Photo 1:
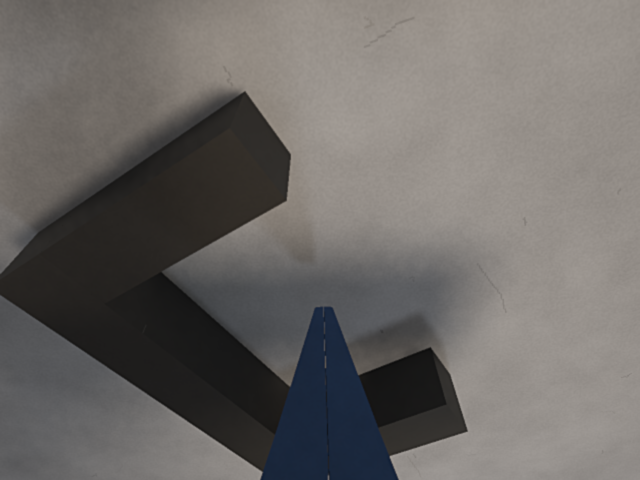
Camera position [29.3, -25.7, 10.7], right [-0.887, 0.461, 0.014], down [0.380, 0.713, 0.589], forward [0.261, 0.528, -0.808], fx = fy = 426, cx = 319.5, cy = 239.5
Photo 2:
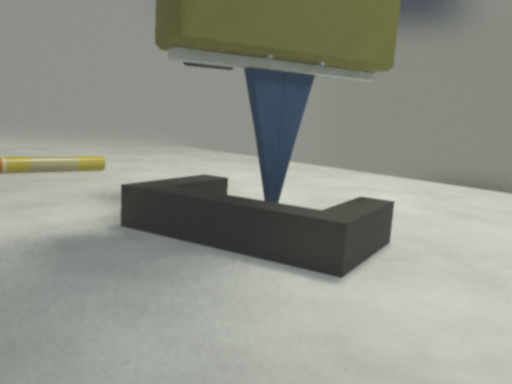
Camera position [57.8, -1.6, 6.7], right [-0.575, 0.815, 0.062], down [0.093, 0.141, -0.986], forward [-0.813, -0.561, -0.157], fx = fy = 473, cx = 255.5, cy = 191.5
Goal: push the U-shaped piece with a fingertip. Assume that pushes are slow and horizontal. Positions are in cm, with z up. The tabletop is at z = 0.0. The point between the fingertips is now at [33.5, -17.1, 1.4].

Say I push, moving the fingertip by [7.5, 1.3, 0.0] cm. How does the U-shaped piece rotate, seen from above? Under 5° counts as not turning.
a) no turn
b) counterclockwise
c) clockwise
a

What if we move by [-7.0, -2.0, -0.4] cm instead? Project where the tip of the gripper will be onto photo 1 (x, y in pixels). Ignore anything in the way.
[536, 160]

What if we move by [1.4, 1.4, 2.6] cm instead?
[305, 426]
